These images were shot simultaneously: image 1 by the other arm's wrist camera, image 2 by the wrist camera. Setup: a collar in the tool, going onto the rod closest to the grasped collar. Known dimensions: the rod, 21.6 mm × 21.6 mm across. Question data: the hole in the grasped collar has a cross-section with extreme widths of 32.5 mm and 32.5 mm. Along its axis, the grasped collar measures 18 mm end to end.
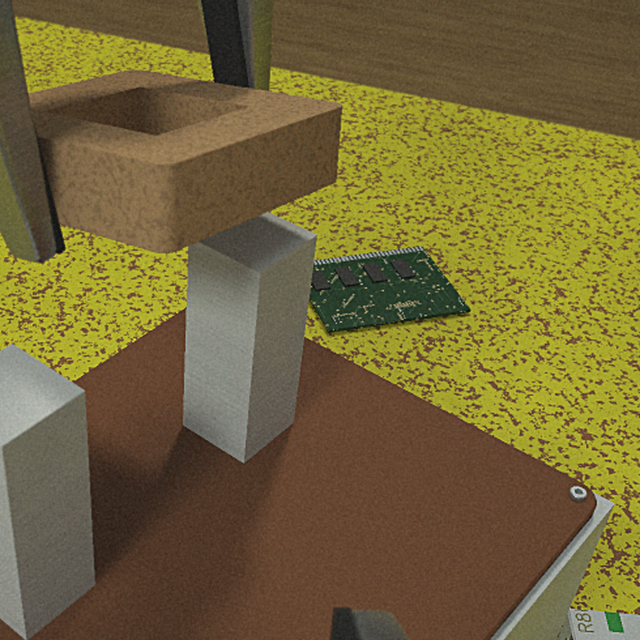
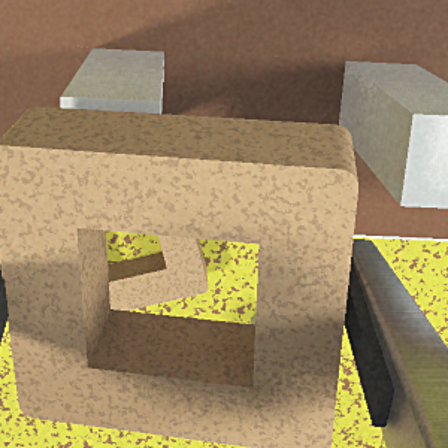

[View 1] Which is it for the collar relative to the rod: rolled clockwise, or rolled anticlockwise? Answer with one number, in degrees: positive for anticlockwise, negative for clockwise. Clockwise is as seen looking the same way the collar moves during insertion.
2.8
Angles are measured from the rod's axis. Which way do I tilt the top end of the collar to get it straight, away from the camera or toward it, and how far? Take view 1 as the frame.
Toward the camera, 13.2 degrees
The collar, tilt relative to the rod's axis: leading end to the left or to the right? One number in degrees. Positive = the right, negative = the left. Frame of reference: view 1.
1.0
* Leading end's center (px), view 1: (147, 186)
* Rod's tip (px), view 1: (253, 235)
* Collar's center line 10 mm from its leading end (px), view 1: (147, 142)
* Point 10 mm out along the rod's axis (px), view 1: (255, 199)
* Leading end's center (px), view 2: (182, 254)
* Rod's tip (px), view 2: (109, 146)
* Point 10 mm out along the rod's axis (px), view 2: (104, 161)
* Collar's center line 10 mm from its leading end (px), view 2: (174, 284)
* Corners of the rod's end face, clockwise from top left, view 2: (60, 96), (160, 101), (156, 195), (59, 190)
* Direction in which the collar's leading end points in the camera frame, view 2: [0.16, -0.38, 0.91]
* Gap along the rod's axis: 13 mm
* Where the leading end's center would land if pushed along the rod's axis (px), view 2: (182, 227)
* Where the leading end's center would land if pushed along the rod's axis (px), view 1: (147, 235)
